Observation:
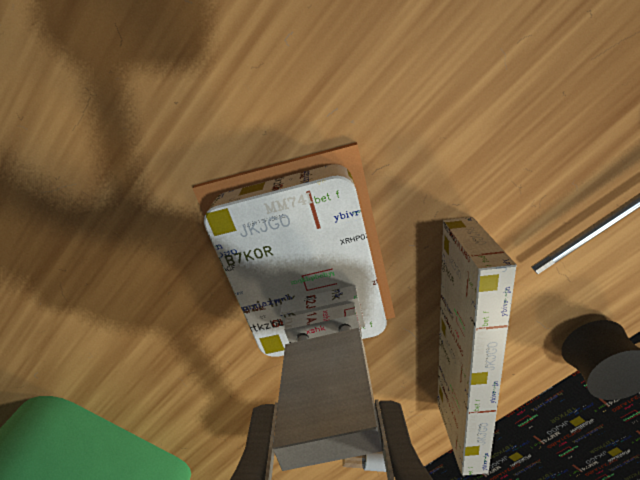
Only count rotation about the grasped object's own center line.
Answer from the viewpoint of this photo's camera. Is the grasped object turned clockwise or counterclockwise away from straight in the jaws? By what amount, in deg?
counterclockwise, 13°
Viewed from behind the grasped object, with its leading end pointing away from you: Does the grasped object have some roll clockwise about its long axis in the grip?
no
